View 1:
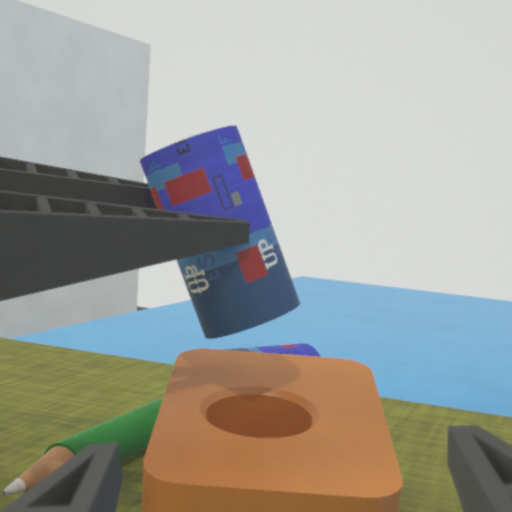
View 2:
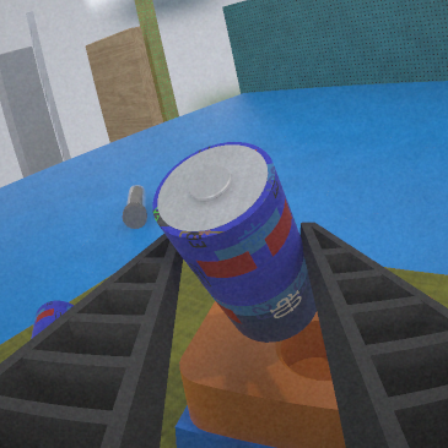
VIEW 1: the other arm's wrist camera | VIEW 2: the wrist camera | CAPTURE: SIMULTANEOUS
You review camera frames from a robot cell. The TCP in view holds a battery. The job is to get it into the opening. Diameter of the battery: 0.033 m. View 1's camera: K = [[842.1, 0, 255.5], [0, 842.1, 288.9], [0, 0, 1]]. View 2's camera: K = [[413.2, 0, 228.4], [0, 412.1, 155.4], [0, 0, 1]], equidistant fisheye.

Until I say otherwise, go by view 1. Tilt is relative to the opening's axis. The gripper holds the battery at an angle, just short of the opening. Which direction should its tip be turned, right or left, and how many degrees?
Left, 24 degrees
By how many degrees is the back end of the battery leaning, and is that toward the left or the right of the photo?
24°, toward the left.
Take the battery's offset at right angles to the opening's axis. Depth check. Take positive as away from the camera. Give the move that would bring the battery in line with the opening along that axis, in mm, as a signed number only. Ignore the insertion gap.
-19
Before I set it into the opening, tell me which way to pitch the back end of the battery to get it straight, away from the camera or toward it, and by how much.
Toward the camera by 10°
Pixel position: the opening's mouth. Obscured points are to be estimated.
[259, 410]
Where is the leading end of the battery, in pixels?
[253, 321]
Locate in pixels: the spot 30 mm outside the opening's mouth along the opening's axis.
[266, 319]
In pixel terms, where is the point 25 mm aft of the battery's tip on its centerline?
[226, 248]
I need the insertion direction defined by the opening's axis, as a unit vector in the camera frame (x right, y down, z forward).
[-0.07, 0.96, 0.29]
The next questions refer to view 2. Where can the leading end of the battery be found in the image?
[274, 300]
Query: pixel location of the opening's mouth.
[323, 344]
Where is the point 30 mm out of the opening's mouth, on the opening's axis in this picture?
[329, 284]
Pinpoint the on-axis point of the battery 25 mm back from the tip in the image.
[253, 263]
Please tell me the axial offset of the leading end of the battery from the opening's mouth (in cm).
2.3
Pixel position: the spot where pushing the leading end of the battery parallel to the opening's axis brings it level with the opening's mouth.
[274, 345]
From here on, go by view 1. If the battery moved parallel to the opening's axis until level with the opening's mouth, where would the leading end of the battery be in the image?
[248, 385]
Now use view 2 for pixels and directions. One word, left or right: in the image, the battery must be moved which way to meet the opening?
right
